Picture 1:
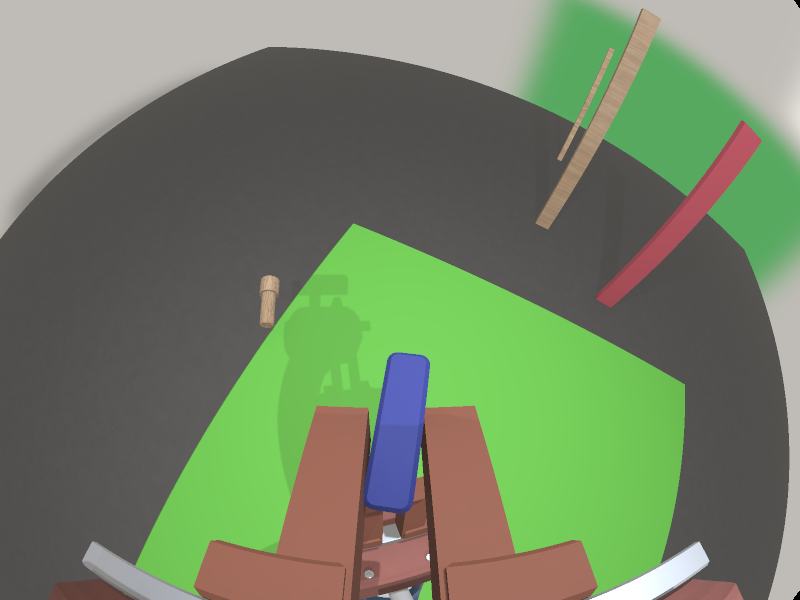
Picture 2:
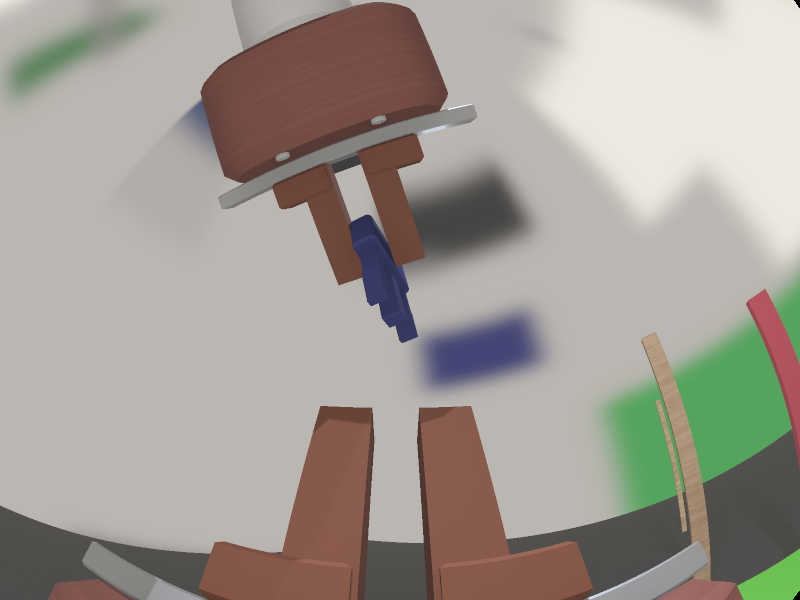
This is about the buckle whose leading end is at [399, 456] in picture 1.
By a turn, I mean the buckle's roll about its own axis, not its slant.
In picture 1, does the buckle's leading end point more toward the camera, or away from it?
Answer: away
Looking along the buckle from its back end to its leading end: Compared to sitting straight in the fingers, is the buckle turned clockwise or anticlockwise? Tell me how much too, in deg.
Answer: clockwise, 8°
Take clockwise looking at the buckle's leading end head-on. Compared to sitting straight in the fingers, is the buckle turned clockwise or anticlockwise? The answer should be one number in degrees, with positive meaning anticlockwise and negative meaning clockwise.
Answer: 8
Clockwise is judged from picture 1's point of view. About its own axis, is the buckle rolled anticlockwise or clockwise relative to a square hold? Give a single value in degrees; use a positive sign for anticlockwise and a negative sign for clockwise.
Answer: -8
